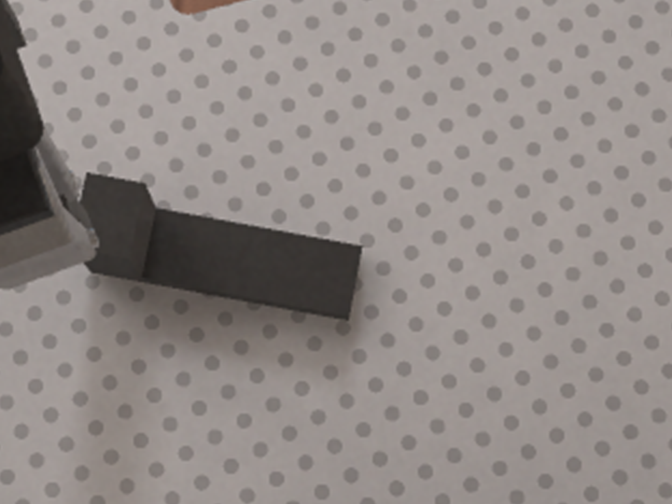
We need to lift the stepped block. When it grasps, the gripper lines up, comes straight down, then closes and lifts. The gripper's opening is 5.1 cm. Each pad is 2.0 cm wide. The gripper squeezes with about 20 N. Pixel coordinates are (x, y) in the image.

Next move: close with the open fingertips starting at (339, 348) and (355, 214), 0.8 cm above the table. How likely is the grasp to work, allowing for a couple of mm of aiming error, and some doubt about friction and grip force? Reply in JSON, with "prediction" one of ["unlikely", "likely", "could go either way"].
{"prediction": "likely"}
